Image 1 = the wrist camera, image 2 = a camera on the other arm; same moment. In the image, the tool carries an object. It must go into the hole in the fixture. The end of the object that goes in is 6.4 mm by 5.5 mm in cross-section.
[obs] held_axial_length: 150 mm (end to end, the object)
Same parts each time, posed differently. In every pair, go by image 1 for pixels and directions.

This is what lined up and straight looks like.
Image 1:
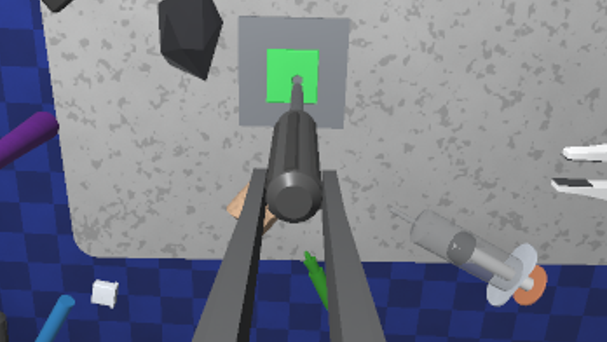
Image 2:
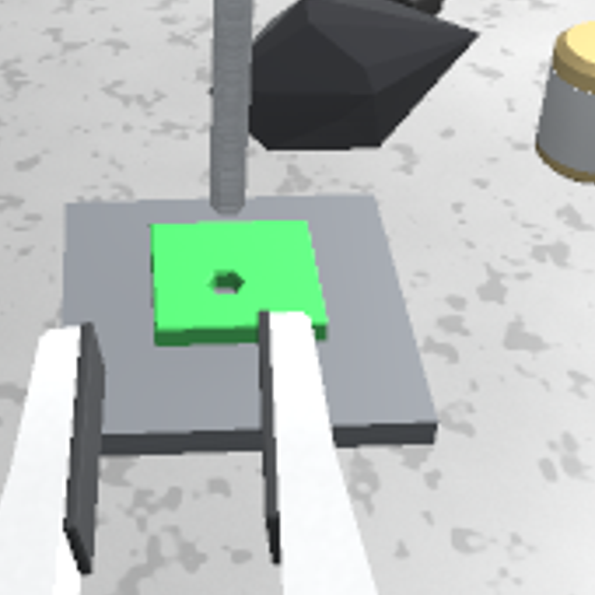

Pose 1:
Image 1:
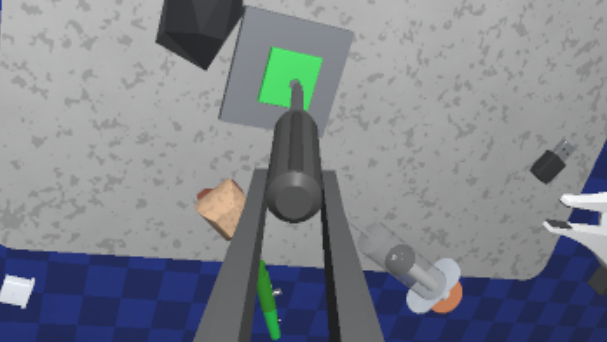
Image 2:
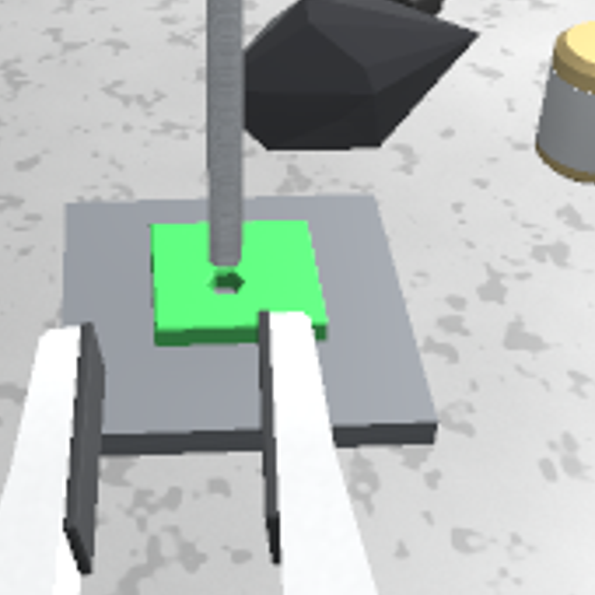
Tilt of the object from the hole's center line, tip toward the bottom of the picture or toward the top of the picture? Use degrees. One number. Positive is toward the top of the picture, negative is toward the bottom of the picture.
-4.7
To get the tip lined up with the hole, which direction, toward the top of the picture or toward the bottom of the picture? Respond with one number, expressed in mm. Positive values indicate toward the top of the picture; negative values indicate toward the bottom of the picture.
0.1
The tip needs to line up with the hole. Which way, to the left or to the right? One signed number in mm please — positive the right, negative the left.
0.0
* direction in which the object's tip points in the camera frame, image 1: [0.02, -0.34, 0.94]

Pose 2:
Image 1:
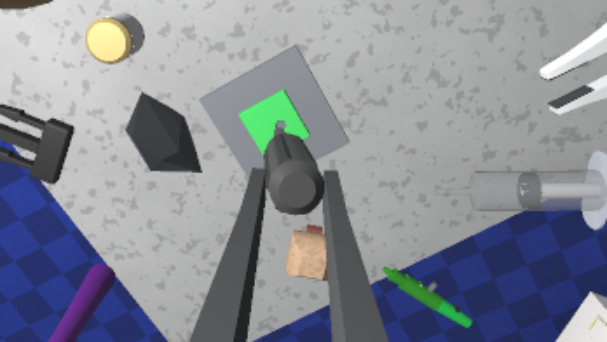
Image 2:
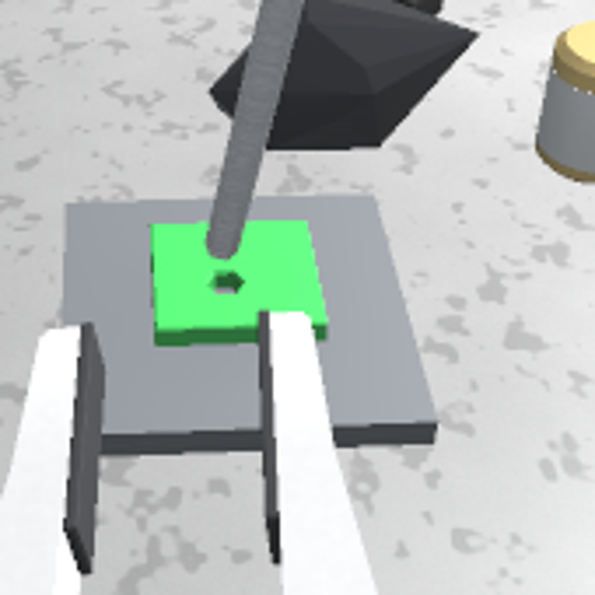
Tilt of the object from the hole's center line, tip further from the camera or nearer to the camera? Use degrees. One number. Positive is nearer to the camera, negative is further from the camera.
-11.4
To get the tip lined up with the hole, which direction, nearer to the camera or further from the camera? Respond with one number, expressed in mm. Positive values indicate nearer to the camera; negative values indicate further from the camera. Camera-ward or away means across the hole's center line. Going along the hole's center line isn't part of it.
1.6
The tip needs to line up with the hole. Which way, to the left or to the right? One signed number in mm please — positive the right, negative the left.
0.8
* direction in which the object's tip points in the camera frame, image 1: [-0.05, -0.15, 0.99]

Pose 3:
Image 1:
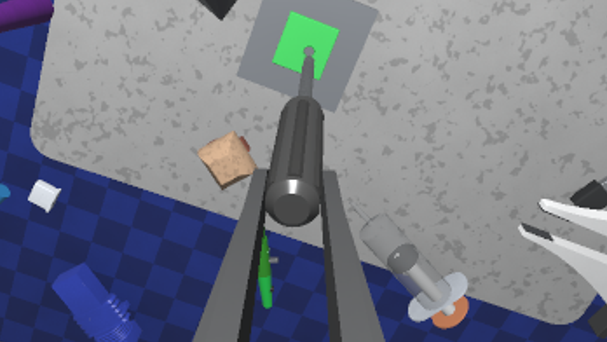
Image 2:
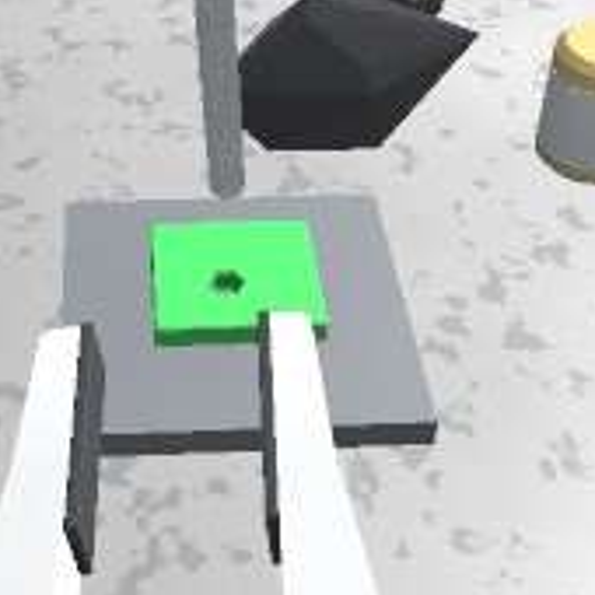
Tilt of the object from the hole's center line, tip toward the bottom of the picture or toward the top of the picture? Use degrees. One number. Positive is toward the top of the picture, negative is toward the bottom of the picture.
4.4
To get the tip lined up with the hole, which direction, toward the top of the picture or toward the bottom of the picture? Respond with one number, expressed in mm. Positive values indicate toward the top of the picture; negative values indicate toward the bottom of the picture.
0.0
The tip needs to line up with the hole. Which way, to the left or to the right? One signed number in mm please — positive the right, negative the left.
-0.1
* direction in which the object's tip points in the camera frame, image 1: [0.07, -0.44, 0.89]

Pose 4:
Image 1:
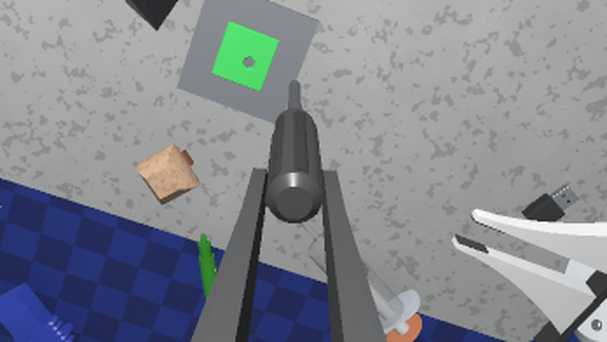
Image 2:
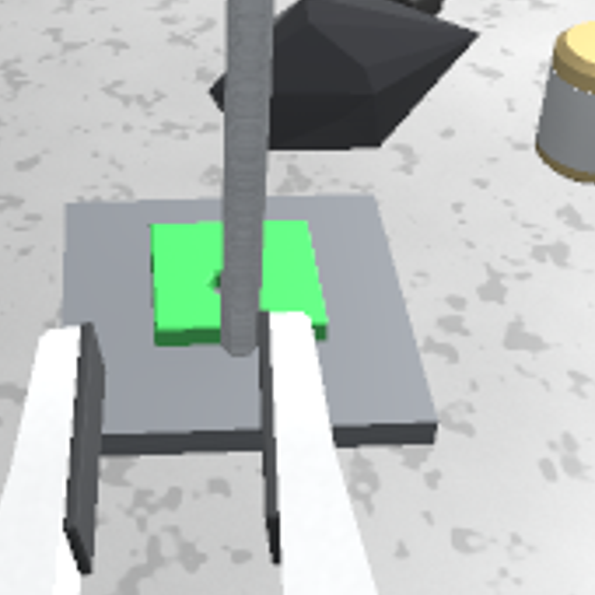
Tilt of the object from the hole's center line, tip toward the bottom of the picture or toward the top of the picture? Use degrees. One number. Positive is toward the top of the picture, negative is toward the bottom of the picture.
0.7
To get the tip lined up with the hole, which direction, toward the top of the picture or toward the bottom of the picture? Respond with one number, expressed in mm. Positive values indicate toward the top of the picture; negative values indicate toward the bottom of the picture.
9.9
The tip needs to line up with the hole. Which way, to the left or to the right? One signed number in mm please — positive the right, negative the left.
-26.0
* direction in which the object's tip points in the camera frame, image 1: [0.01, -0.35, 0.94]

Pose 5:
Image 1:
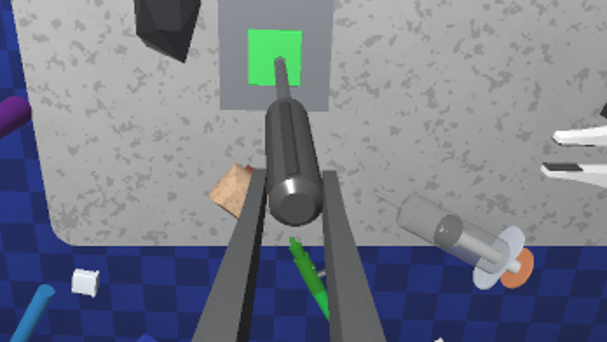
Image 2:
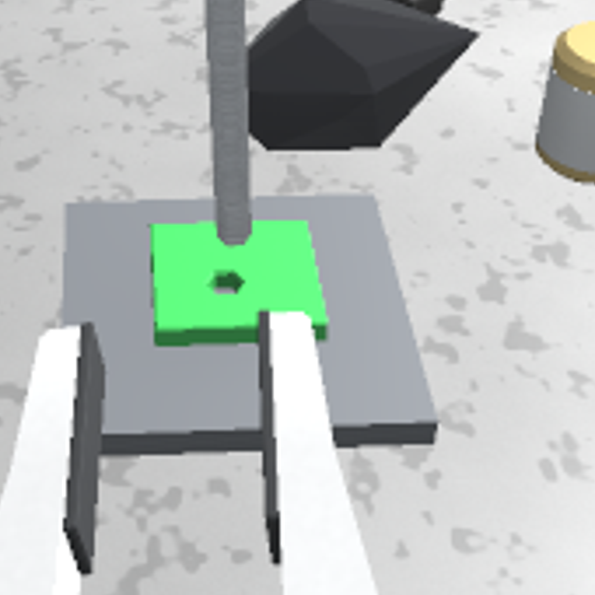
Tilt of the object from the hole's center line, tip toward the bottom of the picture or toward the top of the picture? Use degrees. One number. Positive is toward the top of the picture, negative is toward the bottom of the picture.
3.5
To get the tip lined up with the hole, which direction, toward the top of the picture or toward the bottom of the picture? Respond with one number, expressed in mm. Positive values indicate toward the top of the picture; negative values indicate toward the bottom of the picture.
-1.4
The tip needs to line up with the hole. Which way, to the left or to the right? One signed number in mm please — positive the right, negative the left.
0.0
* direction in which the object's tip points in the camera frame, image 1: [-0.05, -0.43, 0.90]
